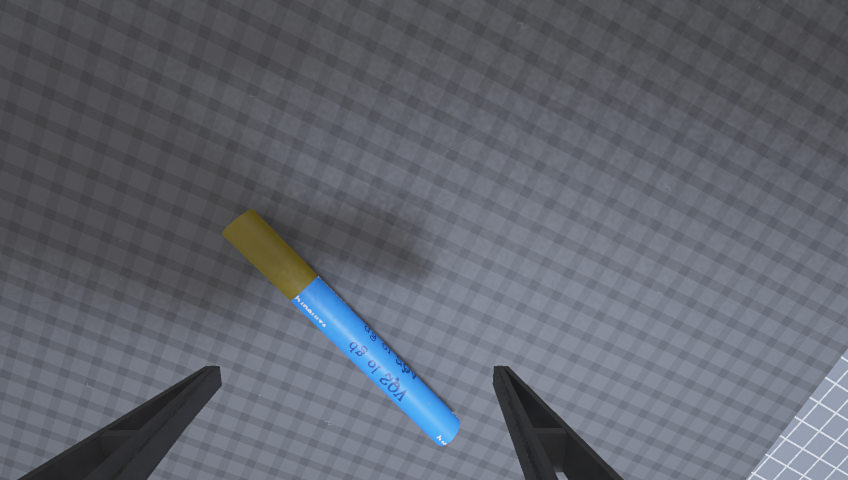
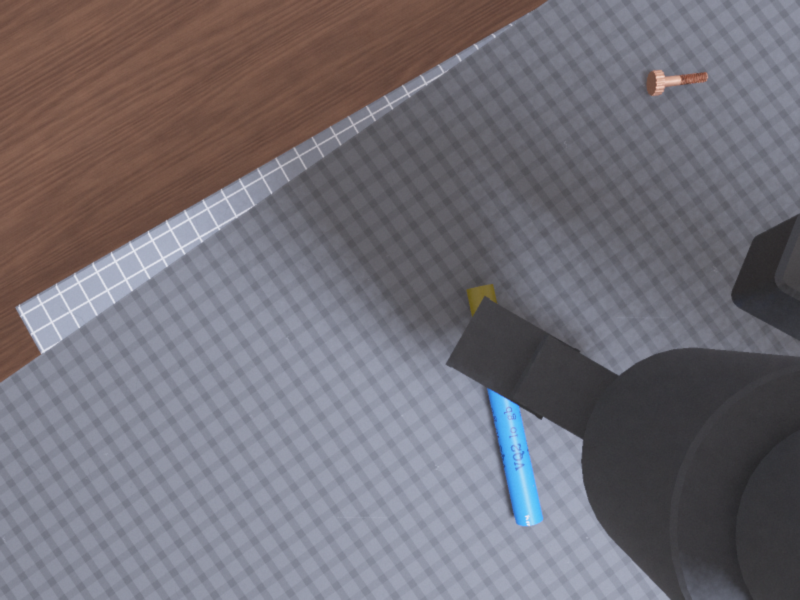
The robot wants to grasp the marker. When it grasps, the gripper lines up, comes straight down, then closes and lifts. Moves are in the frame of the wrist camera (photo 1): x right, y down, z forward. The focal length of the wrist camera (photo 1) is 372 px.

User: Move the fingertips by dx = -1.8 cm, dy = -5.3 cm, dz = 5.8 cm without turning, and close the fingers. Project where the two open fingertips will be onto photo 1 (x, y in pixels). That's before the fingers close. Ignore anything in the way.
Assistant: (253, 209) and (430, 211)

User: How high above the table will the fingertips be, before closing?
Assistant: 0.1 cm

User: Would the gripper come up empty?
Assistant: Yes

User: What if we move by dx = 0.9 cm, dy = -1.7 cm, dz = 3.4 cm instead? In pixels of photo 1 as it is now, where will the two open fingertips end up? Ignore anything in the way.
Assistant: (294, 297) and (500, 298)

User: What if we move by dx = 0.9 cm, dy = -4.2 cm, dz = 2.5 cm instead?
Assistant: (283, 232) and (504, 234)
